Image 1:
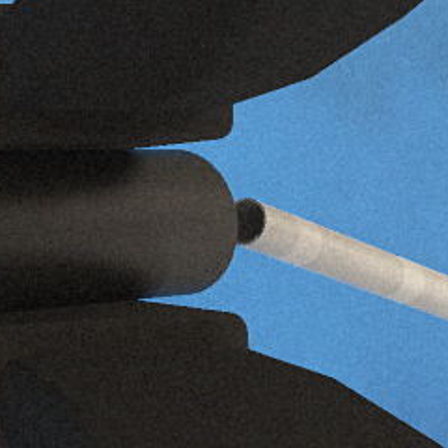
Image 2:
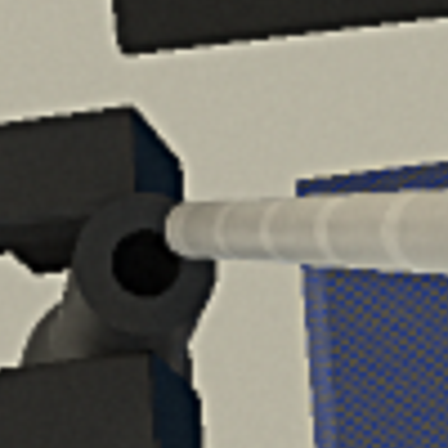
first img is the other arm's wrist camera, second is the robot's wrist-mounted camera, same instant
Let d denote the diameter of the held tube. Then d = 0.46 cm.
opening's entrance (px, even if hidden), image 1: (177, 221)
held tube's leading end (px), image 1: (244, 221)
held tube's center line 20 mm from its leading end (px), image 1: (365, 267)
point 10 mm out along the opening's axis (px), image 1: (253, 218)
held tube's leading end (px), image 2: (192, 229)
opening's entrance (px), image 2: (146, 263)
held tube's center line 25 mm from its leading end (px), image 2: (247, 229)
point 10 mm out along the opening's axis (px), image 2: (157, 233)
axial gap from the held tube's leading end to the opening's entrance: 12.1 mm
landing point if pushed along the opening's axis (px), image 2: (177, 265)
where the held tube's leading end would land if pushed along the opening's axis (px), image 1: (153, 226)
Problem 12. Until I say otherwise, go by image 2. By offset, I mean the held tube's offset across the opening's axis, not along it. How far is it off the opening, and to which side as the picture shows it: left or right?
2.6 mm to the right
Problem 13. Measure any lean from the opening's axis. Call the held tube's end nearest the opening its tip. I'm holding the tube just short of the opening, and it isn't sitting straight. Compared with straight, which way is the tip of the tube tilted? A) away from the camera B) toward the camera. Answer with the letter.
A
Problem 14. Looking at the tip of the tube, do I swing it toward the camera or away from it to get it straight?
Toward
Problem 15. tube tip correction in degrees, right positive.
9
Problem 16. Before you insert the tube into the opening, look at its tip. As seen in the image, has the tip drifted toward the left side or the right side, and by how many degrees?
The left side, 9 degrees
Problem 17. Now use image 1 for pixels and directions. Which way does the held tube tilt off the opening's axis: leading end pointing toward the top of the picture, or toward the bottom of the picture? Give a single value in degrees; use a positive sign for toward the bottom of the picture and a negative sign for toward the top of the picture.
-15
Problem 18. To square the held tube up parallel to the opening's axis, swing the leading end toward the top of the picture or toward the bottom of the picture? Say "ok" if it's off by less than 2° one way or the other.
down
